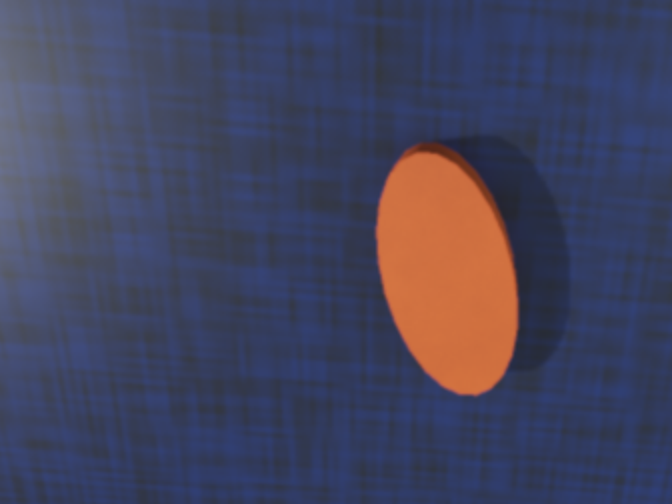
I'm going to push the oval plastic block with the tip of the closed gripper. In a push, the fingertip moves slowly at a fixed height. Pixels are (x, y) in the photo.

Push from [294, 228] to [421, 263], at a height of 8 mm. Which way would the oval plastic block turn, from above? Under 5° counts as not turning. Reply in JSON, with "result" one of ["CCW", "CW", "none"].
{"result": "none"}
